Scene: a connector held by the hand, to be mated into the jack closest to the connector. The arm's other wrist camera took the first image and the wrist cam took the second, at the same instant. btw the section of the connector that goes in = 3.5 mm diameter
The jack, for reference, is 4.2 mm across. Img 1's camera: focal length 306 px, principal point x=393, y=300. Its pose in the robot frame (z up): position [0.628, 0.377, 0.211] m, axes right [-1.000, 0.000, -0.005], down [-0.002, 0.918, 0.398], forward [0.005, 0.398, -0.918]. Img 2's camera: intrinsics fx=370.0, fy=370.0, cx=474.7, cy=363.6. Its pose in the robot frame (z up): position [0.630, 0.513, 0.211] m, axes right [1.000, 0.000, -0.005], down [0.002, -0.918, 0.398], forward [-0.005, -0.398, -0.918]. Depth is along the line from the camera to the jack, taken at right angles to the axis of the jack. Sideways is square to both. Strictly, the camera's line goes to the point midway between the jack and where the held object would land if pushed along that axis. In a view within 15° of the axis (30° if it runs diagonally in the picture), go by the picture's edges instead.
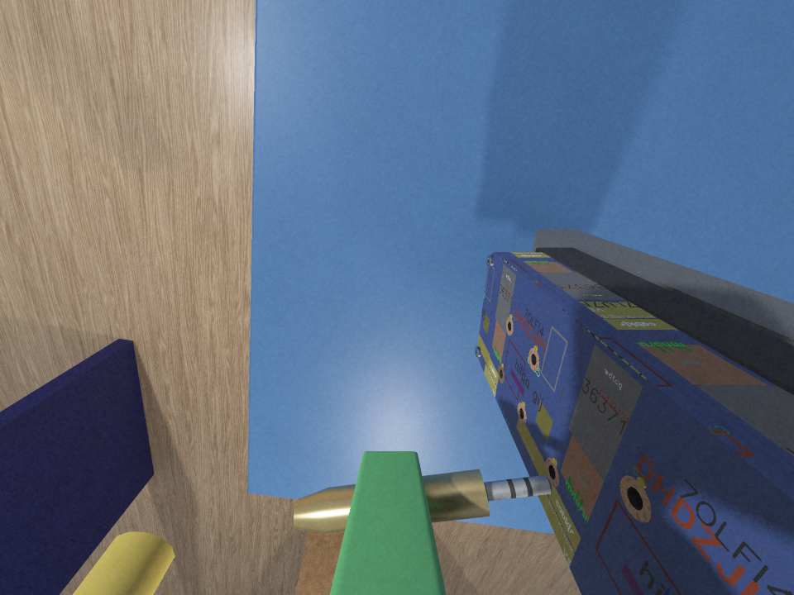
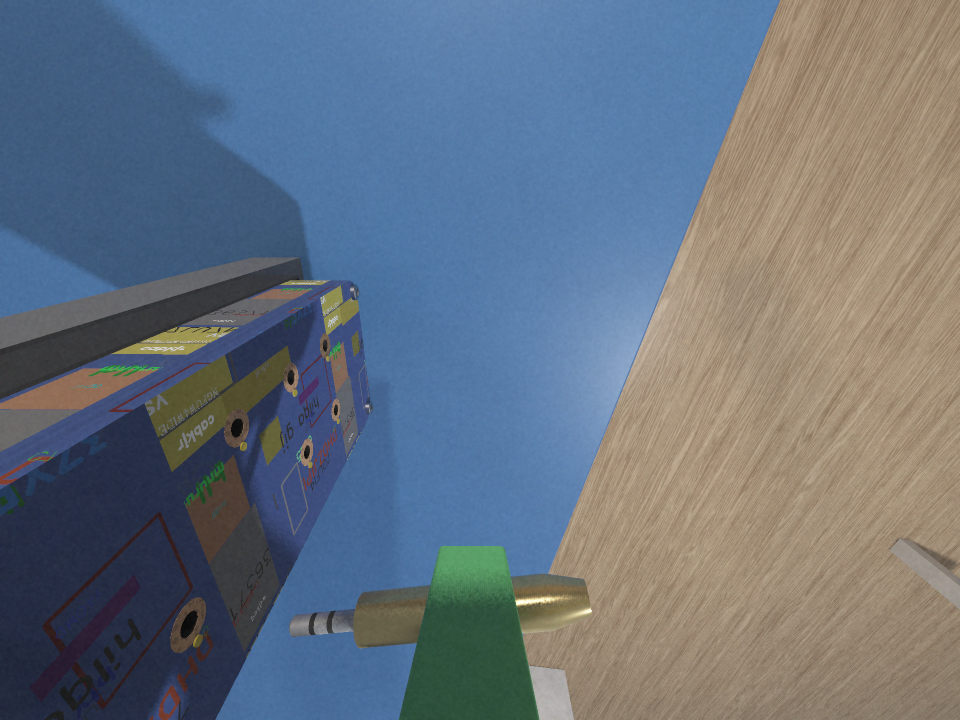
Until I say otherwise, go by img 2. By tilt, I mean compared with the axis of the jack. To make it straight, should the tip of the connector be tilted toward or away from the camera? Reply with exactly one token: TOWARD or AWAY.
TOWARD
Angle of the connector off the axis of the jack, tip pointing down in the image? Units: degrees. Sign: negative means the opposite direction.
+5
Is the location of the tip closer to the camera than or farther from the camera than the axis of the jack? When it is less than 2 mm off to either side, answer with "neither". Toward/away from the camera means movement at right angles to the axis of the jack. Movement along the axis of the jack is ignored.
Farther
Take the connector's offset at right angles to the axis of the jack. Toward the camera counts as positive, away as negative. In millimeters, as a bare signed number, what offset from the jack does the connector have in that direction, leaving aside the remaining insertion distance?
-2.7
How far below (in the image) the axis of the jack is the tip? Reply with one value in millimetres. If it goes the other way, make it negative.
+0.1
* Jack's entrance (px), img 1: x=634, y=498
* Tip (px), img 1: x=549, y=484
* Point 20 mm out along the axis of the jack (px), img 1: x=540, y=497
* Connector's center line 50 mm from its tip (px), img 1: x=322, y=510
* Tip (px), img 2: x=292, y=625
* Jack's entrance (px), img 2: x=189, y=624
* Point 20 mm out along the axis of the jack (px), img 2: x=297, y=625
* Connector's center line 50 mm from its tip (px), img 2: x=556, y=600
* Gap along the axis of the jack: 18.0 mm
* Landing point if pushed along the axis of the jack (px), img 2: x=197, y=625
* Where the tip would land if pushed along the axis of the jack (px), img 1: x=634, y=484
